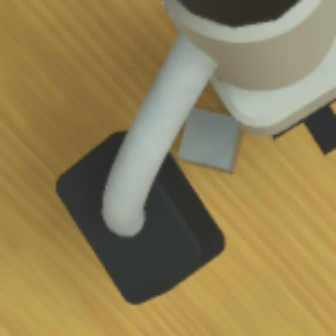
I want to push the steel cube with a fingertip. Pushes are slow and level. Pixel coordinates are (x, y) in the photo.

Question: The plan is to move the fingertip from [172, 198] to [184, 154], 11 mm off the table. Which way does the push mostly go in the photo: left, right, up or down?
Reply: up

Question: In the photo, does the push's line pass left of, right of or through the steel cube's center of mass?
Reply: Left of it

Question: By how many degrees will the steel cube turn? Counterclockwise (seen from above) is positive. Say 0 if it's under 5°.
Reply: -23
